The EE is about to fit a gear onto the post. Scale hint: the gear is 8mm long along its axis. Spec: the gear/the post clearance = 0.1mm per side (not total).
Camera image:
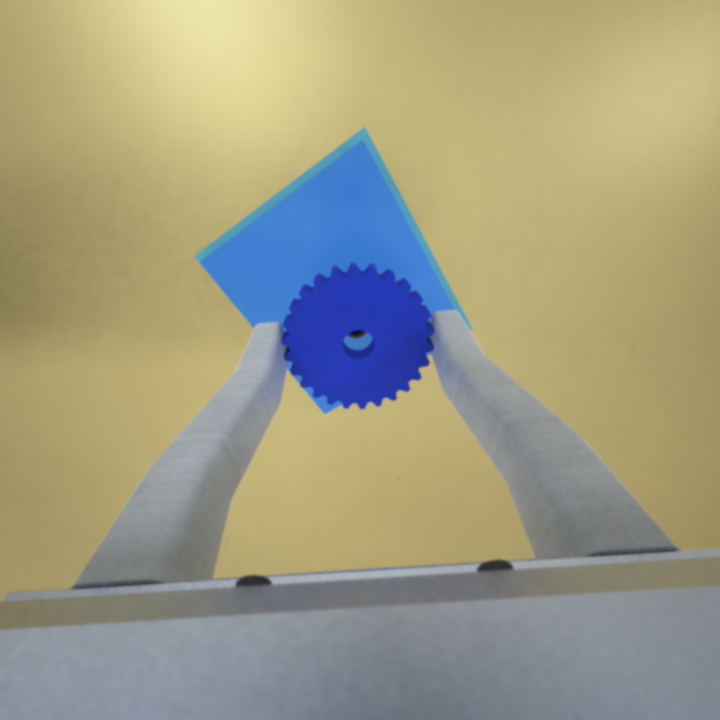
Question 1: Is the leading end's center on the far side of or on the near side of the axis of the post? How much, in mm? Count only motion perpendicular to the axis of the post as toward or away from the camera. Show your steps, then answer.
Leading end at (357, 336), post at (355, 327)
Gap along the axis ≈ 10.1 mm
Pushed straight on, it lands at (357, 327)
Its miss has a component of 0.3 px to the near side
Scale that way ≈ 2.37 px/mm
Offset = 0.3 / 2.37 = 0.1 mm
=> Near side, 0.1 mm
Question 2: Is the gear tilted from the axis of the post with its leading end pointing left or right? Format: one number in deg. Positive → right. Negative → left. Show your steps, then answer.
Leading end at (357, 336)
10 mm back along its center line: (358, 347)
If it were straight, that would be at (358, 347)
The difference has a component of 0.2 px right
At about 2.89 px/mm, that's 0.2 / 2.89 = 0.1 mm
Its back end leans asin(0.1 / 10) = 1° that way, so its leading end points left
=> -1
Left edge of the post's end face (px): (346, 328)
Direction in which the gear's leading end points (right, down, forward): [-0.03, -0.43, 0.90]
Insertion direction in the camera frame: [-0.03, -0.43, 0.90]
